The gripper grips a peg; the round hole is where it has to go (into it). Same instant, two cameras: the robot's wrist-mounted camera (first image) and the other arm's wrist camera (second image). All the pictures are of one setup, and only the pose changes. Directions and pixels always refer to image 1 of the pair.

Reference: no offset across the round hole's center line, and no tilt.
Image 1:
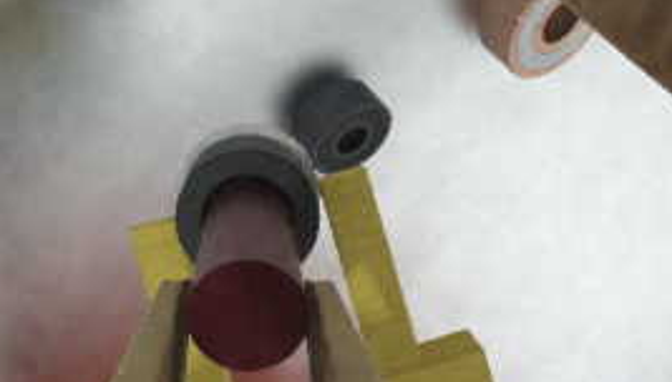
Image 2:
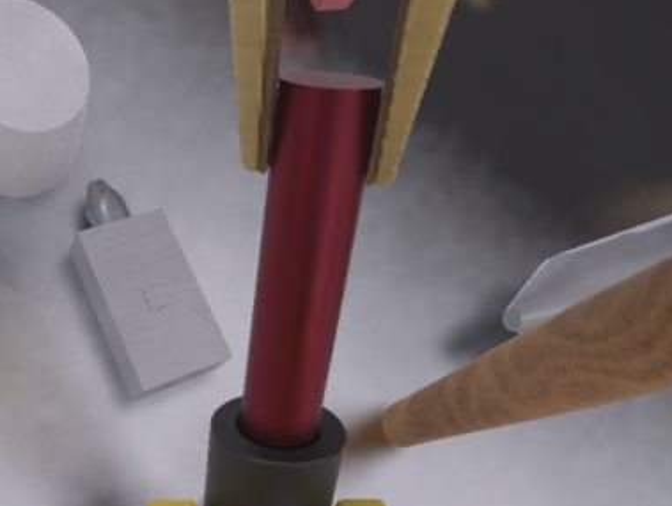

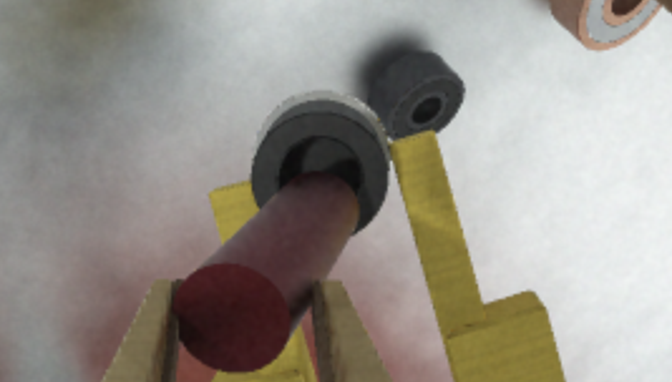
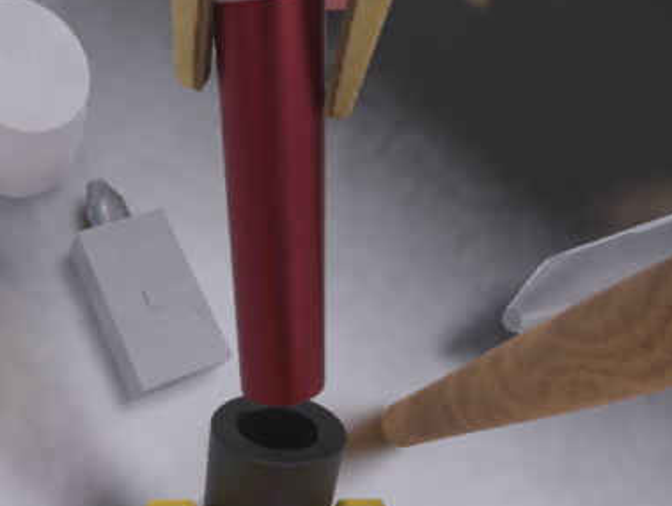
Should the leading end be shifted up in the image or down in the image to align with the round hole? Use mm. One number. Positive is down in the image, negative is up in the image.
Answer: -3.5
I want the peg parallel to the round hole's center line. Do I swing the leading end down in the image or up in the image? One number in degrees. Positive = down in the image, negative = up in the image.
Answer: 2
